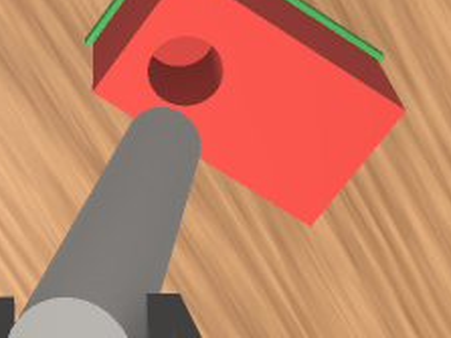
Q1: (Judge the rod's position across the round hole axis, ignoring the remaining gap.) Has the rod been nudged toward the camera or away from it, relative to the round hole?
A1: Toward it
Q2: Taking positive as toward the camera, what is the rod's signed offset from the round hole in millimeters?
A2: +1.1 mm
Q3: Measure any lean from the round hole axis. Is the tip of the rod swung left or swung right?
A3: It's swung right.
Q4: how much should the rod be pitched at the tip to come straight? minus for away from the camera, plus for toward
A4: +16°
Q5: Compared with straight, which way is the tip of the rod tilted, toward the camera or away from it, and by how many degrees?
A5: Away from the camera, 16°
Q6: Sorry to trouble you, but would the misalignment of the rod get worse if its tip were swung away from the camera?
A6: Yes
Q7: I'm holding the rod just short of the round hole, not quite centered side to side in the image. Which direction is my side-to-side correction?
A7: Rightward.
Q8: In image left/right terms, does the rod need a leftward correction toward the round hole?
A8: No
